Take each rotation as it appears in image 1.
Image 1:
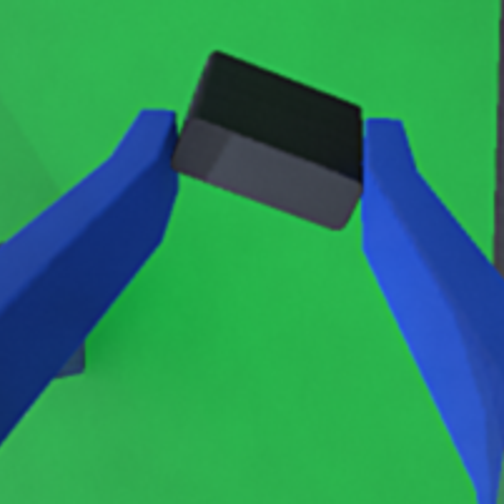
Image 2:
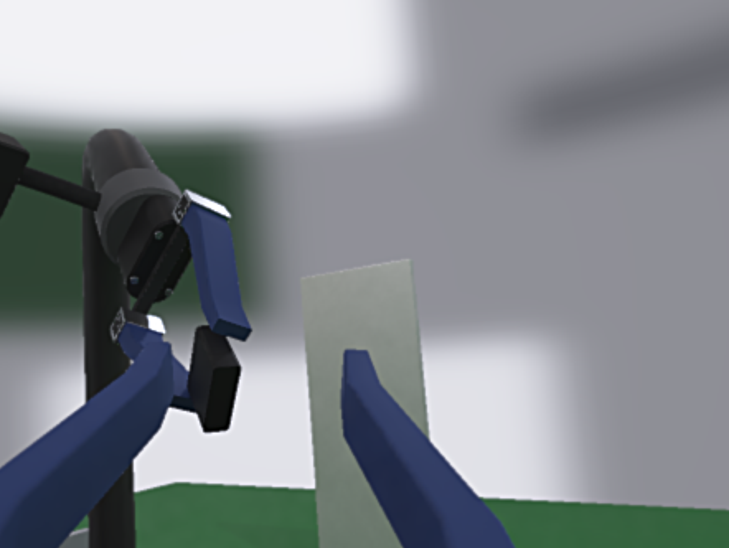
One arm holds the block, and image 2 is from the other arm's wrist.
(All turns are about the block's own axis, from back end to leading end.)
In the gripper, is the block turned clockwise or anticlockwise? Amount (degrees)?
Clockwise, 21.2°
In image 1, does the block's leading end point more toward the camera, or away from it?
Away
